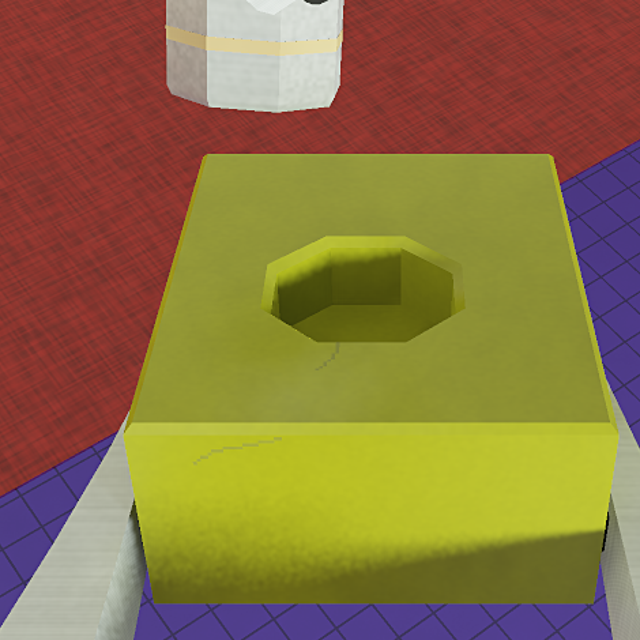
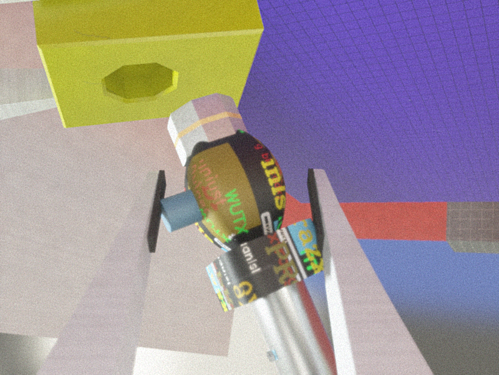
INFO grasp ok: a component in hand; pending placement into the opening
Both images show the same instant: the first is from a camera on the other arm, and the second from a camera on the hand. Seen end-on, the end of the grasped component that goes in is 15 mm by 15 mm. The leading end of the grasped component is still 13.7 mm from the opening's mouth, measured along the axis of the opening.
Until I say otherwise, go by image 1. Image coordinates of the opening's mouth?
(363, 285)

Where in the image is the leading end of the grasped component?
(255, 94)

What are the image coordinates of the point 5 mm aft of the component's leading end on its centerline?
(256, 38)

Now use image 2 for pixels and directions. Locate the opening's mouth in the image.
(140, 84)

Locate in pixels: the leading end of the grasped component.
(198, 110)

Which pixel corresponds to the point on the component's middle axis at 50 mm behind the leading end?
(287, 320)

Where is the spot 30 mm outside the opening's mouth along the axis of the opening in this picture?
(159, 199)

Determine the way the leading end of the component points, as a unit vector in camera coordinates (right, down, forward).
[-0.39, -0.90, 0.17]

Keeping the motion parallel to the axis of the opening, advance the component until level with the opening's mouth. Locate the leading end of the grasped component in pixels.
(188, 57)

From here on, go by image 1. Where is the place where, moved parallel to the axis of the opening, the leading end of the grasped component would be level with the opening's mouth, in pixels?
(265, 225)

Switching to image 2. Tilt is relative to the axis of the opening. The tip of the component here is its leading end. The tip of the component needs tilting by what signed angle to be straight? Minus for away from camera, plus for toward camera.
-5.6°

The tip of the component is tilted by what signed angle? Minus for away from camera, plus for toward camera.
+5.6°

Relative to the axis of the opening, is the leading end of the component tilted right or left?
left

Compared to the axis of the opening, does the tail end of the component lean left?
no

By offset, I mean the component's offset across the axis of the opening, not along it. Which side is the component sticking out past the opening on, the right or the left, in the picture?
right

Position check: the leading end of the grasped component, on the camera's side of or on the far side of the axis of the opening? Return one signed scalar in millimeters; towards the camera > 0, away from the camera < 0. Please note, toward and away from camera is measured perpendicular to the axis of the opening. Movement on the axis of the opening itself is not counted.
8.6

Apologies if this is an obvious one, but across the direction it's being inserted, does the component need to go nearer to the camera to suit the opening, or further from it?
further

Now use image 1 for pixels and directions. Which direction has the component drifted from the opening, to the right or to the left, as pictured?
It has drifted to the left.

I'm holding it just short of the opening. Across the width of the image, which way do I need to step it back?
To the right.
